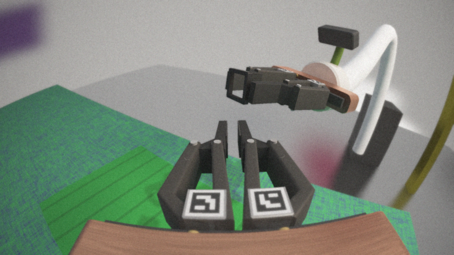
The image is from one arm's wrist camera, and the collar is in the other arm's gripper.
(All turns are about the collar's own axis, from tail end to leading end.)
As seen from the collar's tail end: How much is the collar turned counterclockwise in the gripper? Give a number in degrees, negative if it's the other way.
-5
